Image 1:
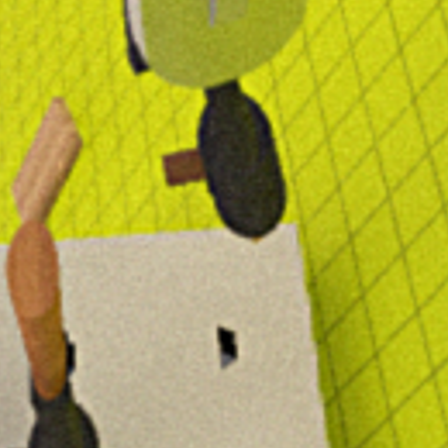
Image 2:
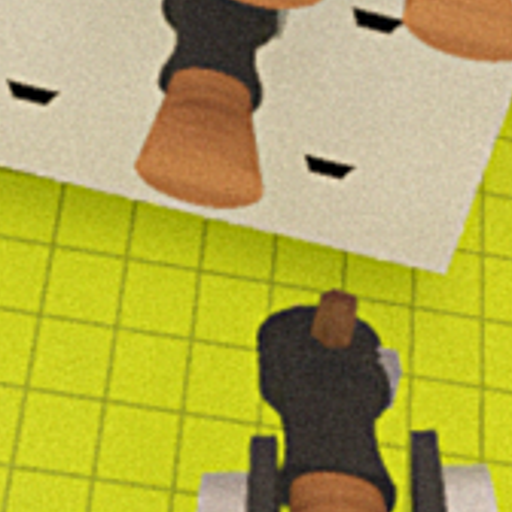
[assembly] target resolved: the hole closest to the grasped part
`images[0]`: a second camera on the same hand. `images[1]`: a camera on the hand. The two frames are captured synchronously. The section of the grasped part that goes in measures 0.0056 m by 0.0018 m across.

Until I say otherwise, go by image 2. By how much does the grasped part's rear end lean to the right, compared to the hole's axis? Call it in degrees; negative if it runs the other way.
3
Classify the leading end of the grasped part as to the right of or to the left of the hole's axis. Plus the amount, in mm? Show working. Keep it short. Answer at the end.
Leading end at (316, 312), hole at (327, 168)
Gap along the axis ≈ 23.5 mm
Pushed straight in, it lands at (314, 194)
Its miss has a component of 13.6 px to the left
Scale that way ≈ 8.82 px/mm
Offset = 13.6 / 8.82 = 1.5 mm
=> Left, 1.5 mm
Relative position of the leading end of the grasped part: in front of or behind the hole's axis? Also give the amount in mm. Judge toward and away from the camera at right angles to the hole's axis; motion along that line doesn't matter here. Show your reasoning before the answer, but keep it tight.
Image 2: leading end at (316, 312), hole at (327, 168)
Image 1: leading end at (258, 228), hole at (227, 346)
Let g be the gap along the axis, d the offset away from image 2's camera, and s the offset to the right in image 2
s ≈ -1.5 mm
In image 2 it looks 14.4 mm out along the axis: 0.49 g + 0.87 d + 0.01 s = 14.4
In image 1 it looks 3.7 mm across the axis (right is positive): 0.94 d - 0.35 s = 3.7
Solving: g = 23.4 mm, d = 3.4 mm
=> Behind, 3.4 mm
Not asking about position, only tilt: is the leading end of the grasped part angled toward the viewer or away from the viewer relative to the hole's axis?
Away
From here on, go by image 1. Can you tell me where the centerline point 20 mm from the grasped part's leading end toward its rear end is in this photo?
(227, 110)
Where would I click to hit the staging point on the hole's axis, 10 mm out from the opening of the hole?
(226, 298)
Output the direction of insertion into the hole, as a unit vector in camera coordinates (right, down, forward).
[0.05, 0.67, 0.74]
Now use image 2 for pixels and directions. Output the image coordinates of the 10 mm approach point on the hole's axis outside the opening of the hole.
(329, 213)
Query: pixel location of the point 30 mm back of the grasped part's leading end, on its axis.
(334, 477)
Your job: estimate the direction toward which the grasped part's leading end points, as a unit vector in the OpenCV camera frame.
[-0.04, -0.24, 0.97]
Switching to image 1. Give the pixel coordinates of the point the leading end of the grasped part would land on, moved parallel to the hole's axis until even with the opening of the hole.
(259, 347)
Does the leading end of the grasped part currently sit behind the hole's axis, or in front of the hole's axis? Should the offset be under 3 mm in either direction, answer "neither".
neither
